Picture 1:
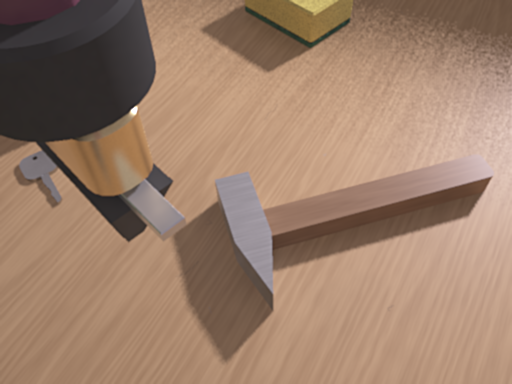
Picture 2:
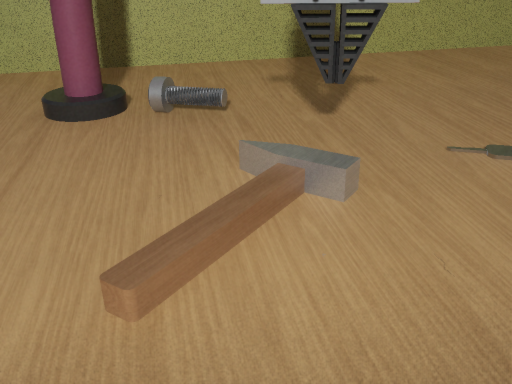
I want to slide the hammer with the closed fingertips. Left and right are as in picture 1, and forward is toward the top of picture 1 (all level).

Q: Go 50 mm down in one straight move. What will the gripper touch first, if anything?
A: Nothing
